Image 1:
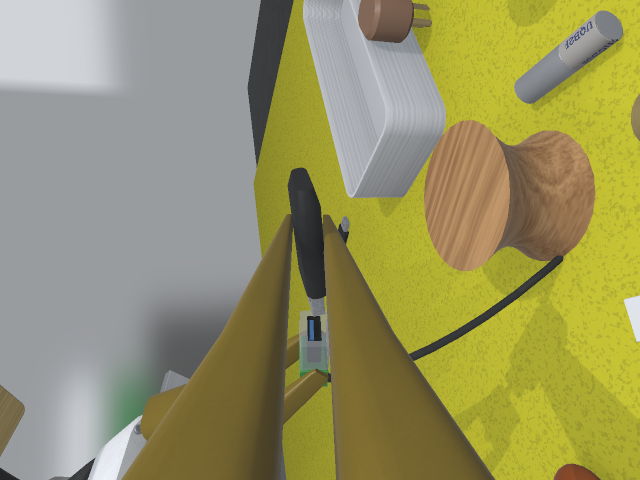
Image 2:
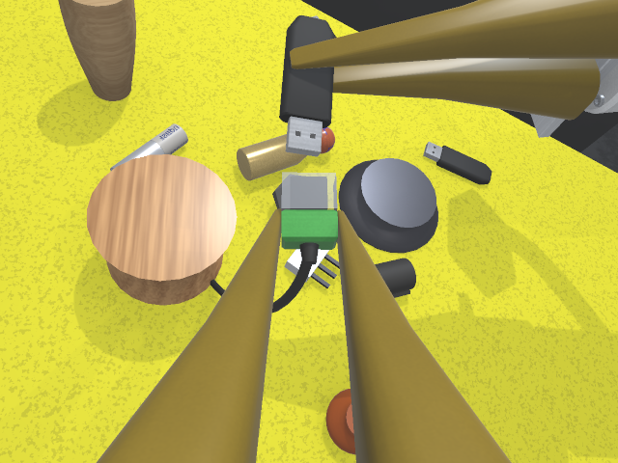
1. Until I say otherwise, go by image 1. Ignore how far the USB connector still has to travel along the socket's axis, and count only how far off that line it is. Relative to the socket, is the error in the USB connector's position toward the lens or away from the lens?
Away from the lens
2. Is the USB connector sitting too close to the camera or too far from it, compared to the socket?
Too far
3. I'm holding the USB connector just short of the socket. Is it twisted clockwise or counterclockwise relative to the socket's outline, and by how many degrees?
Counterclockwise, 11 degrees.
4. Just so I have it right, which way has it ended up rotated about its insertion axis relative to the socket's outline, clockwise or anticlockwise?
Anticlockwise
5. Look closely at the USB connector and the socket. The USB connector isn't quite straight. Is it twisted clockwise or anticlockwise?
anticlockwise
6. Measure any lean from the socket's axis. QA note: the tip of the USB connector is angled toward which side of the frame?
Right
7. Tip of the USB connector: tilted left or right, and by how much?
Right by 6°
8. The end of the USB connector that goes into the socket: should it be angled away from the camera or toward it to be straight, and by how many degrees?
Toward the camera, 4°
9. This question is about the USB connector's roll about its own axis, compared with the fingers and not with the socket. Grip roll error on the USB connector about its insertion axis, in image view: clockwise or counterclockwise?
counterclockwise
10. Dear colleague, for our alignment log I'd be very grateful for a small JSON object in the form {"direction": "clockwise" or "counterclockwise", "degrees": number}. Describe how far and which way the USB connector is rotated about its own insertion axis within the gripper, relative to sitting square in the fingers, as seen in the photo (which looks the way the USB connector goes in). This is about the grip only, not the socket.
{"direction": "counterclockwise", "degrees": 13}
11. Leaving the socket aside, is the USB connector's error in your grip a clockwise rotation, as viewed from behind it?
No
